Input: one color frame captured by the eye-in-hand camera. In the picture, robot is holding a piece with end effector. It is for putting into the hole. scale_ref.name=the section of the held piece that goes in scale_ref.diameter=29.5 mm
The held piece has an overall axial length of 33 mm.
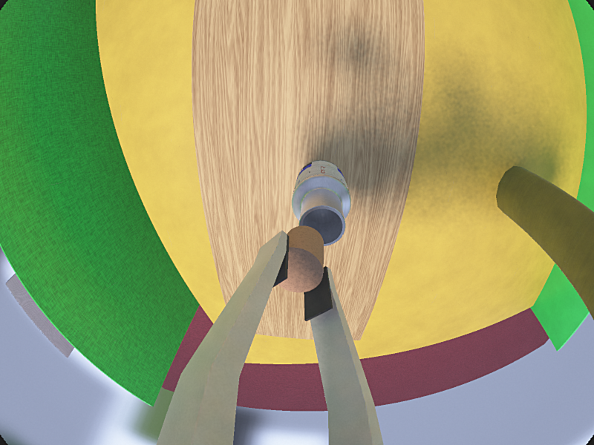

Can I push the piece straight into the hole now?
Not yet. Tilt the piece's tail end 5° right and 6° away from the camera, pivoting on its leading end. Move the piece 12.5 mm right and 4.7 mm towards the camera. Then push it straight in.
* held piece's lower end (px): [304, 243]
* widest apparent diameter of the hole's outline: 41 px
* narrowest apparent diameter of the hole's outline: 35 px
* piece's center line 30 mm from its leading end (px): [296, 268]
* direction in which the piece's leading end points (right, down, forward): [0.18, -0.39, 0.90]
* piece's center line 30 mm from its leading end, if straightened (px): [301, 272]
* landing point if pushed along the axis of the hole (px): [305, 232]
